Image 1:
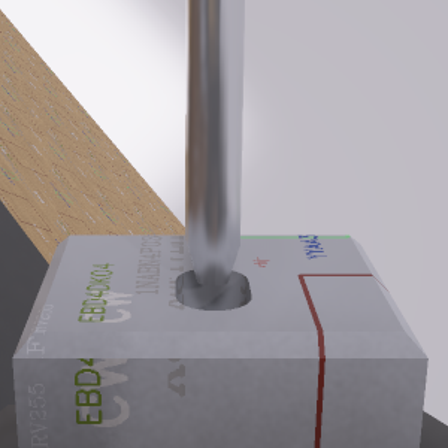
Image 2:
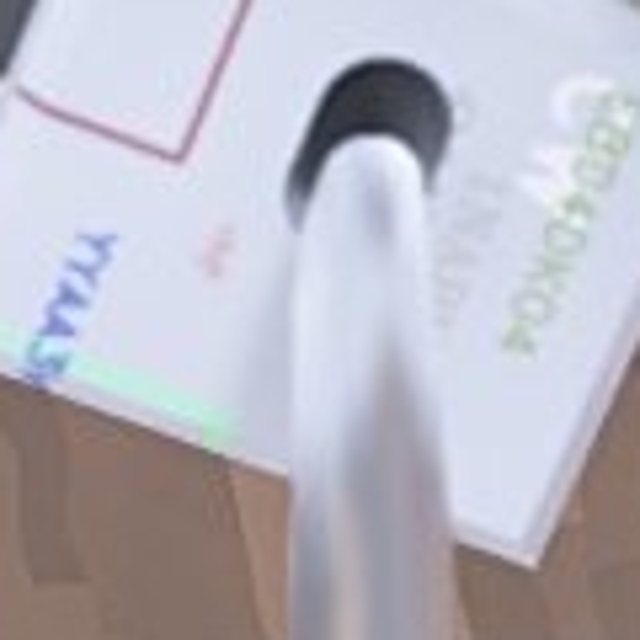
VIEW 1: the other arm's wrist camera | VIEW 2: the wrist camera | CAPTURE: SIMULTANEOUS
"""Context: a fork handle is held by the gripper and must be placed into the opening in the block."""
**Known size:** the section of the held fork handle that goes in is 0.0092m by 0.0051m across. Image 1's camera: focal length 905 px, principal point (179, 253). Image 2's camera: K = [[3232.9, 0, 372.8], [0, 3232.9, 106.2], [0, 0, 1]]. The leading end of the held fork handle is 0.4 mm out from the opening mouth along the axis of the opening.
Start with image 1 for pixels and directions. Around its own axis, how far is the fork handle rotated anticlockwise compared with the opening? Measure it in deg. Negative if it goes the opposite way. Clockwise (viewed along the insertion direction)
4
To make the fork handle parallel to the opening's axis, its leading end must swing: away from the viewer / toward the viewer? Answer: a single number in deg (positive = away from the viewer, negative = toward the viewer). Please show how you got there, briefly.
If it were straight, the fork handle would be seen about 69° from end-on
It's seen about 75° from end-on
Its back end leans 75 - 69 = 6° away from the viewer, so its leading end points toward the viewer
Final answer: 6
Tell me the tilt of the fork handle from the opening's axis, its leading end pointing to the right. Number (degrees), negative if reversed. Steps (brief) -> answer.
Leading end at (211, 278)
20 mm back along its center line: (214, 75)
If it were straight, that would be at (214, 77)
The difference has a component of 0.1 px to the left
At about 10.63 px/mm, that's 0.1 / 10.63 = 0.0 mm
Its back end leans asin(0.0 / 20) = 0° that way
Final answer: 0
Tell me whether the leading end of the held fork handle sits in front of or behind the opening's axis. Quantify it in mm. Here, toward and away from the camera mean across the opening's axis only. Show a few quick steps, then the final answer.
Image 1: leading end at (211, 278), opening at (212, 288)
Image 2: leading end at (357, 191), opening at (367, 159)
Let g be the gap along the axis, d the offset away from image 1's camera, and s the offset to the right in image 1
s ≈ -0.1 mm
In image 1 it looks 1.0 mm out along the axis: 0.93 g + 0.36 d = 1.0
In image 2 it looks 1.5 mm out along the axis: 0.29 g + 0.78 d - 0.55 s = 1.5
Solving: g = 0.4 mm, d = 1.7 mm
Final answer: 1.7 mm behind
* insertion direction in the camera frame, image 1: [0.00, 0.94, 0.33]
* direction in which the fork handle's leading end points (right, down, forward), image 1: [0.00, 0.97, 0.24]
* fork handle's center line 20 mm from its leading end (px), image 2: (362, 350)
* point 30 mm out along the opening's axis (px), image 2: (405, 353)
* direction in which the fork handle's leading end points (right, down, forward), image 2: [-0.02, -0.34, 0.94]
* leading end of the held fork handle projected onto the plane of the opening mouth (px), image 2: (356, 189)
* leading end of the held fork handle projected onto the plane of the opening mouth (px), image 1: (211, 282)
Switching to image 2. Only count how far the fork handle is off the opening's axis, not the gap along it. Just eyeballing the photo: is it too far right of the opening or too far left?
It's too far left.
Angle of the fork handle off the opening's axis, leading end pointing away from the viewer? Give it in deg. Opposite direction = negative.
-4
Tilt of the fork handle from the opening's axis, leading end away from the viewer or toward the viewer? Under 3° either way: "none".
toward
